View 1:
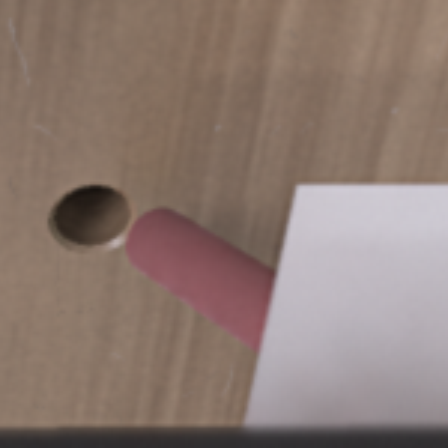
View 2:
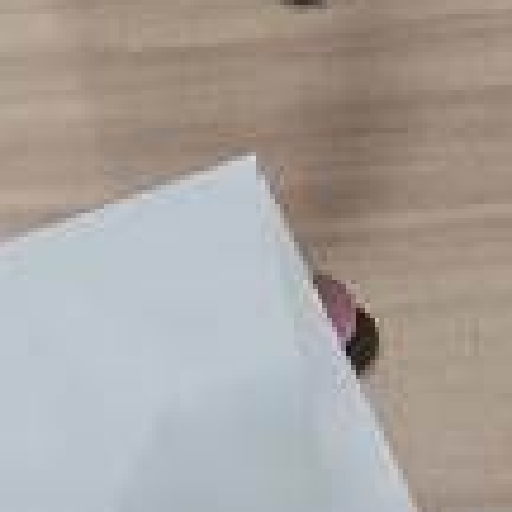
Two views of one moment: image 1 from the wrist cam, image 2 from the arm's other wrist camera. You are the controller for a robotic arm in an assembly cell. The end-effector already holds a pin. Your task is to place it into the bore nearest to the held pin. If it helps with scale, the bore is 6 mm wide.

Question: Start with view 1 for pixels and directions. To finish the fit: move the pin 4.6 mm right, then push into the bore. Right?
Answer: Not yet. That move goes the wrong way. Tilt the pin's tail end 21° left and 15° to the far side, pivoting on its tip. Shift the pin 4.6 mm left. Then push it straight in.
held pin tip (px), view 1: [158, 241]
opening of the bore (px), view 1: [93, 219]
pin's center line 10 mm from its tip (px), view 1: [217, 279]
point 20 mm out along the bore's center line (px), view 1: [115, 388]
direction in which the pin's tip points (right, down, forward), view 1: [-0.63, -0.21, 0.75]
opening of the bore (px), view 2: [336, 342]
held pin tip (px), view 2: [316, 312]
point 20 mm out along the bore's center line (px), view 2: [359, 492]
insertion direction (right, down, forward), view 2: [0.13, -0.28, 0.95]
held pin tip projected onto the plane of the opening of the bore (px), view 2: [312, 285]
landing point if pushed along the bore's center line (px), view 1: [152, 208]
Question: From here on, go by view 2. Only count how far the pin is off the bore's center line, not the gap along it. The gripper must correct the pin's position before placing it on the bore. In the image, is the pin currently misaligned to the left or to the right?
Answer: To the left
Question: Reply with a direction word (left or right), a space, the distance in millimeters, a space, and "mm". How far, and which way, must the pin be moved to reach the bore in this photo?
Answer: right 1.0 mm
